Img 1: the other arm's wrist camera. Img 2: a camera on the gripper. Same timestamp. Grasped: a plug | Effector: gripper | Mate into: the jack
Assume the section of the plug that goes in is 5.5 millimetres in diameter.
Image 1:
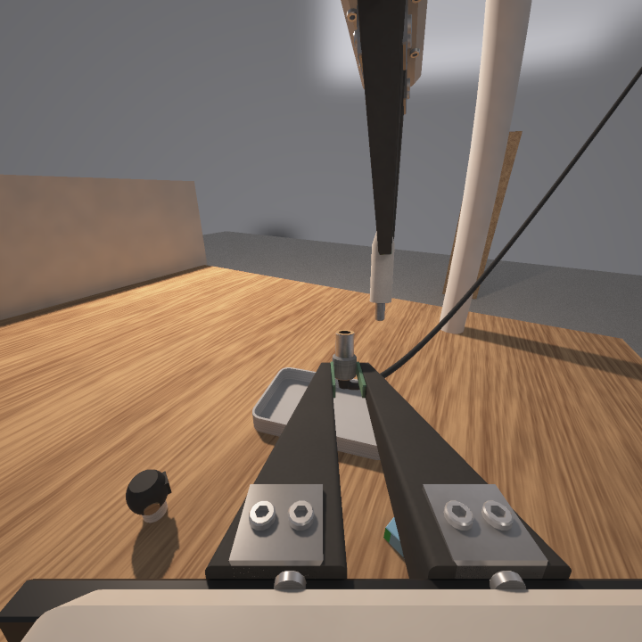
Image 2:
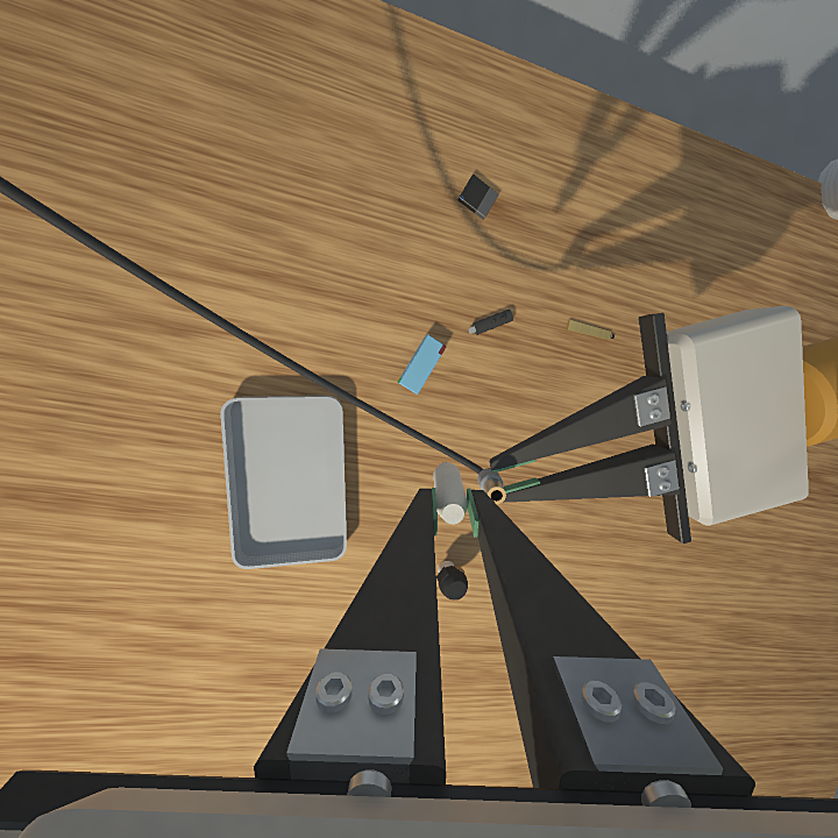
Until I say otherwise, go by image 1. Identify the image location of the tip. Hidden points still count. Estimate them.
(379, 320)
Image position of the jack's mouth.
(344, 332)
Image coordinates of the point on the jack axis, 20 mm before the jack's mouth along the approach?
(345, 293)
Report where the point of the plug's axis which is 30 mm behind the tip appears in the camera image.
(382, 267)
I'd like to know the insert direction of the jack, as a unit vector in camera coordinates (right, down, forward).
[0.00, 0.97, 0.23]
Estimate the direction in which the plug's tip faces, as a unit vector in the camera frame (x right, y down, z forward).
[0.00, 0.97, 0.23]
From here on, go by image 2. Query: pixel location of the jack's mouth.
(496, 495)
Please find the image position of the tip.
(445, 466)
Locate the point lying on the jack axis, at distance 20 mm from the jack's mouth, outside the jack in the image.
(505, 514)
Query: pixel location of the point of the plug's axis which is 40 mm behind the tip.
(451, 502)
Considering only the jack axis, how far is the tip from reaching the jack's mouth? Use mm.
1.5 mm
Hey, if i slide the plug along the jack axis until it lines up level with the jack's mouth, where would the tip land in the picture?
(445, 465)
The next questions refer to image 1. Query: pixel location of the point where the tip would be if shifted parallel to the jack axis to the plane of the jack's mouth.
(379, 322)
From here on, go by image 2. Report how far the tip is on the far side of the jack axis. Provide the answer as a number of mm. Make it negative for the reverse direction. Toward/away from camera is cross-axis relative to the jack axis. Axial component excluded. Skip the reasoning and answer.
-23.2
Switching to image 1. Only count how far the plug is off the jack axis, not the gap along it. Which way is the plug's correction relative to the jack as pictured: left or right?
Left
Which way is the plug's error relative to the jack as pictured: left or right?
Right
